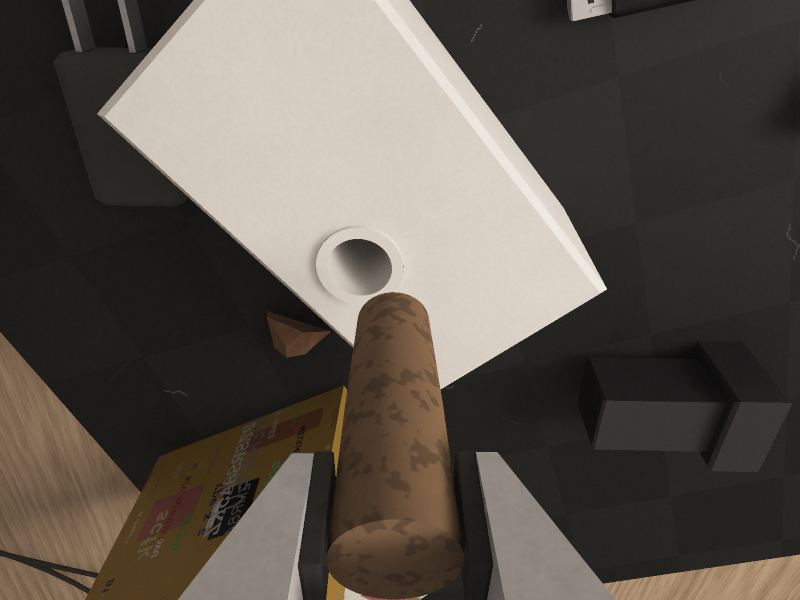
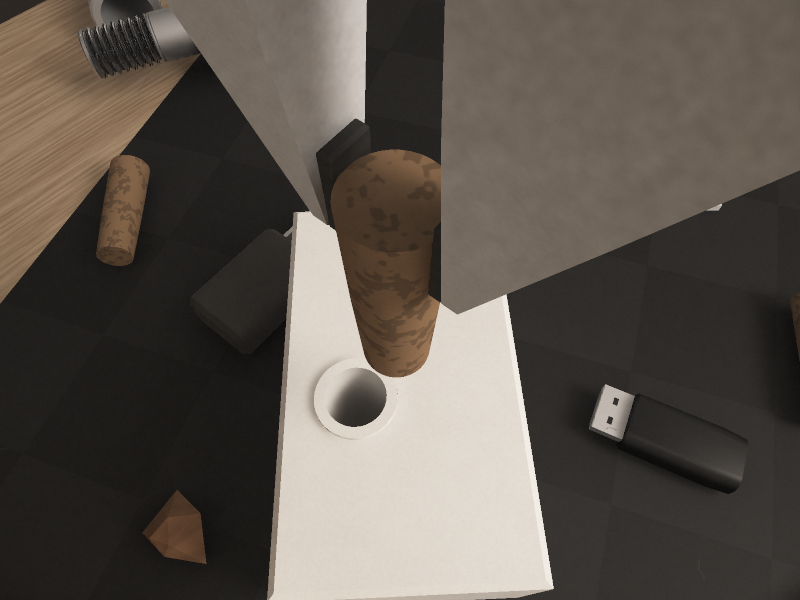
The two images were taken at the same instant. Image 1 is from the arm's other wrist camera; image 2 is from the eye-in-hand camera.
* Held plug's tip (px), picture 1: (393, 322)
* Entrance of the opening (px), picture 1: (359, 268)
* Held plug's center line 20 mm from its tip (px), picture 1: (394, 410)
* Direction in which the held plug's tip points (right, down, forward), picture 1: [-0.01, -0.55, 0.84]
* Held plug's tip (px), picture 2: (396, 345)
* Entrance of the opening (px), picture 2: (355, 396)
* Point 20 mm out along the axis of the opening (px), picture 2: (345, 358)
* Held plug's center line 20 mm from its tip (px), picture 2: (395, 291)
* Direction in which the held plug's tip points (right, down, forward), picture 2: [0.00, 0.46, 0.89]
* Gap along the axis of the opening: 27.3 mm
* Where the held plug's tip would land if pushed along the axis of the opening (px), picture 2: (401, 400)
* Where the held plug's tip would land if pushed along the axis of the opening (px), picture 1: (399, 245)
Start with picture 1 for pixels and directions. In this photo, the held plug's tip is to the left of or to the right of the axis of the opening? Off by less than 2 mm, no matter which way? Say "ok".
Right
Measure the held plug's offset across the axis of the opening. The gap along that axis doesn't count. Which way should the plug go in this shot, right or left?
It should go left.
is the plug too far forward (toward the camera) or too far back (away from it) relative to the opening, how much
too far forward, 6.5 mm
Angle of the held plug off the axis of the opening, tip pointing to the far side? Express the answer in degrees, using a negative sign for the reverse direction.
0
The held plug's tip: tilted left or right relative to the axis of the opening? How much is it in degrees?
3° left
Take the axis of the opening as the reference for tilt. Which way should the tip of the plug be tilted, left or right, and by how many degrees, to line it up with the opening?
Right, 3 degrees
